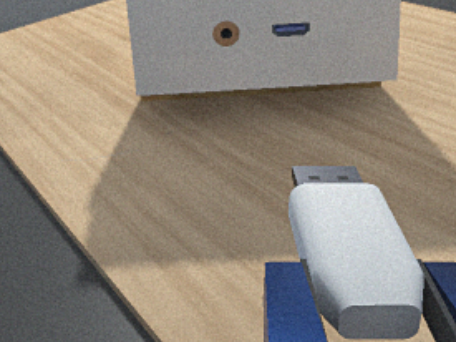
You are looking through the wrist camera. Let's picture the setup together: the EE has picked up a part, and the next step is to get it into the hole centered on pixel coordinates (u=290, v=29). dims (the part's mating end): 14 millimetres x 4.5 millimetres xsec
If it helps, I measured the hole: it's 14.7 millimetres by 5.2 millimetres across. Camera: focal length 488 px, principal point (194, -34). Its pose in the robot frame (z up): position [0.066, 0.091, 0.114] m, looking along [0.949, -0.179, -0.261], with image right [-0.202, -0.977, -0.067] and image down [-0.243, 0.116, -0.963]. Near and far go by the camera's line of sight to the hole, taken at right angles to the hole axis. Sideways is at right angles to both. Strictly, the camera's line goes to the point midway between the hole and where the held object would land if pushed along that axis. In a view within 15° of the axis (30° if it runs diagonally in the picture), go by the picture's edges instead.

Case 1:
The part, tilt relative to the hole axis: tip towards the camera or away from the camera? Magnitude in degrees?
0°

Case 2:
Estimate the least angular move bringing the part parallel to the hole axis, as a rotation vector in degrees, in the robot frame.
[0, 0, 0]

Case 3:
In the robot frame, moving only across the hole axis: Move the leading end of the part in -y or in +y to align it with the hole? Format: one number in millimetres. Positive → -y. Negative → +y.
8.3

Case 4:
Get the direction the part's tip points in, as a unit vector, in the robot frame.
[0.98, -0.20, 0.01]
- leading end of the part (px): (322, 173)
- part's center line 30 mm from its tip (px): (369, 296)
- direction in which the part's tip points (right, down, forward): [0.00, -0.27, 0.96]
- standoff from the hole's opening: 81.6 mm
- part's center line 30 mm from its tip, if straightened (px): (368, 295)
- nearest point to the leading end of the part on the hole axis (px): (360, 170)
